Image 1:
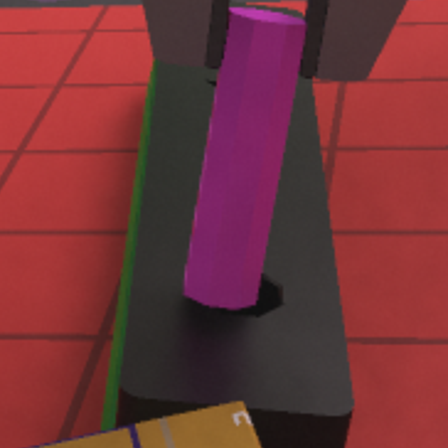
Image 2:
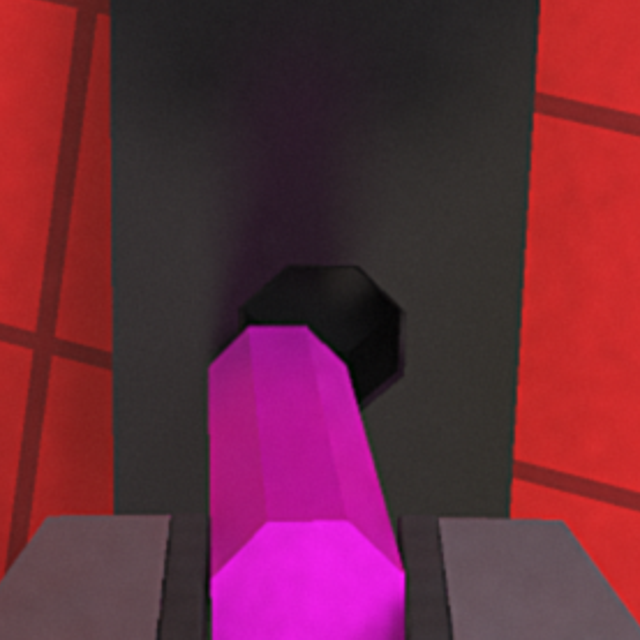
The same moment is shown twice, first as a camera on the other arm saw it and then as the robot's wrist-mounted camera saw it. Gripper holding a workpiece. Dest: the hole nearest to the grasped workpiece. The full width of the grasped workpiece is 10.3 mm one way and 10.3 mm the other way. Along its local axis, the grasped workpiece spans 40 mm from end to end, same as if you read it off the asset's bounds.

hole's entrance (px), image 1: (240, 290)
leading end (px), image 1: (219, 294)
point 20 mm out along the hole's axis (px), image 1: (258, 171)
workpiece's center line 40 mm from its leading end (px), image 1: (267, 19)
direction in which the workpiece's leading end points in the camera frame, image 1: [-0.17, 0.95, 0.27]
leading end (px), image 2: (277, 394)
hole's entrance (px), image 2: (321, 342)
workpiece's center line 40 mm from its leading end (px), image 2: (308, 613)
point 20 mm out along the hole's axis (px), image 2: (325, 490)
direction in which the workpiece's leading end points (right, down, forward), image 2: [-0.01, -0.04, 1.00]
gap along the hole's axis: 1.4 mm
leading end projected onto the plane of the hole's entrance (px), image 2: (277, 384)
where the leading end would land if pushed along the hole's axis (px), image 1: (218, 302)
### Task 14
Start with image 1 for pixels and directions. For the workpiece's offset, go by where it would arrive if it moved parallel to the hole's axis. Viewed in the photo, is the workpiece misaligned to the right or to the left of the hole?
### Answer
Left
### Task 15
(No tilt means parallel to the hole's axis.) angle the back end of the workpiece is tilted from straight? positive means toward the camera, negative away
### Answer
-14°
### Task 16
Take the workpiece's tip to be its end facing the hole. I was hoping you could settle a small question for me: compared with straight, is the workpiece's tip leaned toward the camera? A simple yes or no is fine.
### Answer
Yes
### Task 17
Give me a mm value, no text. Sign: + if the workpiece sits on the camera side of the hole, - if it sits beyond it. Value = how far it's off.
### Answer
4.0
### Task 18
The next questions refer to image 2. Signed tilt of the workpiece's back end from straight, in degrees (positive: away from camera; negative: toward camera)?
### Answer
-13°
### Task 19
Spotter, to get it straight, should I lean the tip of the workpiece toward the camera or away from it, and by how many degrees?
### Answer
Toward the camera, 13°
